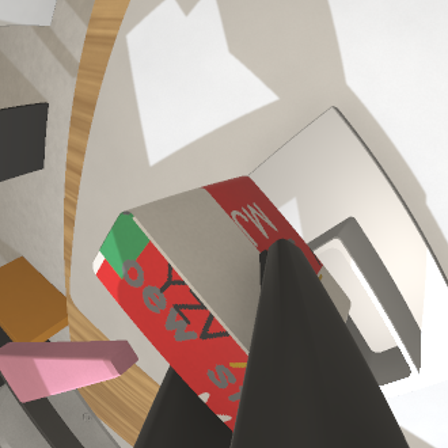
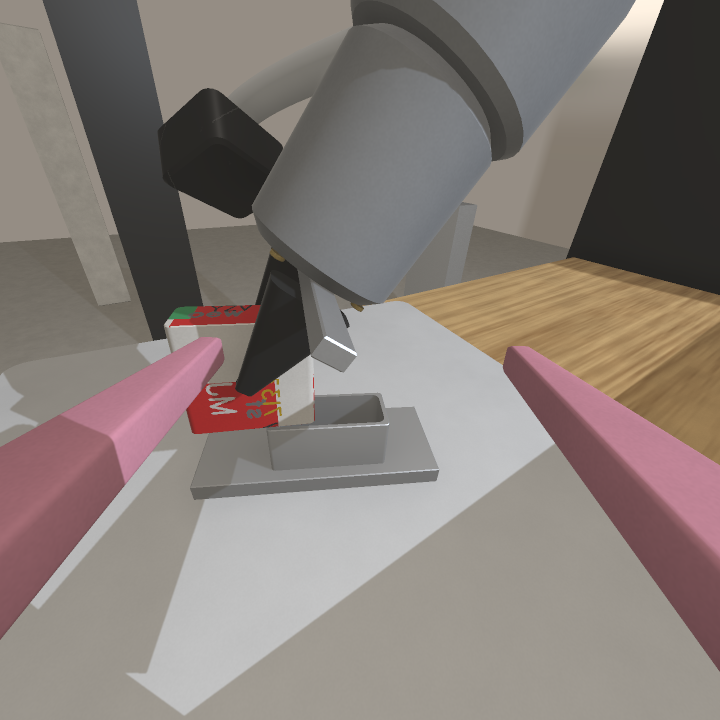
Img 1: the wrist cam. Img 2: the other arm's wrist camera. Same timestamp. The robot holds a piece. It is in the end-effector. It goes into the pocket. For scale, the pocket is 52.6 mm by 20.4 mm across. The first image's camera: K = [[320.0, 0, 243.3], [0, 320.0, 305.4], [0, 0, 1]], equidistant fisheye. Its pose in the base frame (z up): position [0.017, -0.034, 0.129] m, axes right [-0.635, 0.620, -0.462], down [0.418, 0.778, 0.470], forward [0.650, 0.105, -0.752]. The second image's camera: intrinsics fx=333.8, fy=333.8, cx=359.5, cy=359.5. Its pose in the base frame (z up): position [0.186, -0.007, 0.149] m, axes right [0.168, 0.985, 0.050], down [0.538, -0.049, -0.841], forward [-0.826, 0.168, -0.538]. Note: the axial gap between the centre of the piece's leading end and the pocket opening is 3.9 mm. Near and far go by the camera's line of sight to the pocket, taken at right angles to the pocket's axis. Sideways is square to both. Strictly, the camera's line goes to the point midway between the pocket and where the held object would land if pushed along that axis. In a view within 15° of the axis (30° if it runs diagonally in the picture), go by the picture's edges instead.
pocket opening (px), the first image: (353, 326)
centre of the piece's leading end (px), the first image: (279, 256)
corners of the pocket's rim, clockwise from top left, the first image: (285, 274), (336, 244), (414, 375), (364, 391)
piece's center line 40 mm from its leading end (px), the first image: (213, 320)
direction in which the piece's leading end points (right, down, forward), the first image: [0.42, -0.45, 0.78]
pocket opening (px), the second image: (328, 409)
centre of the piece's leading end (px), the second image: (256, 415)
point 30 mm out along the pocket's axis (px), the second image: (328, 357)
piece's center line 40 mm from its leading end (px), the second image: (245, 335)
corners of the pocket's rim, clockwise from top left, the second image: (274, 398), (377, 394), (385, 421), (270, 427)
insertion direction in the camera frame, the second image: [-0.05, 0.84, 0.54]
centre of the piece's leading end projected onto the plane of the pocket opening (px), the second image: (257, 421)
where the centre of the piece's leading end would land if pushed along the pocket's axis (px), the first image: (284, 251)

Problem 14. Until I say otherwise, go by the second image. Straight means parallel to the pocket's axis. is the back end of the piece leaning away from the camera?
yes

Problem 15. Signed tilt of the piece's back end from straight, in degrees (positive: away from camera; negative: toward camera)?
+2.9°

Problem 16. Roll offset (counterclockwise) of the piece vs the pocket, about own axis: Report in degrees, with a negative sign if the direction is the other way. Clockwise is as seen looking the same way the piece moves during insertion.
4.2

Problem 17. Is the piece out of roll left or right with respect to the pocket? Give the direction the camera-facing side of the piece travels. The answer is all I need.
right

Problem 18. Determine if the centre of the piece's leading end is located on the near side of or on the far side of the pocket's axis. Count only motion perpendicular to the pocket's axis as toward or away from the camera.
near side

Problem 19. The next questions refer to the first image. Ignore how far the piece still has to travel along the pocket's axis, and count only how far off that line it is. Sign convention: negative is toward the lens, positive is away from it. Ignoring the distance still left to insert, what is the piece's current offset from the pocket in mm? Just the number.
-9.7

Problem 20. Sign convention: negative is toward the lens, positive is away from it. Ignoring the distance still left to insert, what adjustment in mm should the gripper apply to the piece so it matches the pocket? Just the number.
9.7
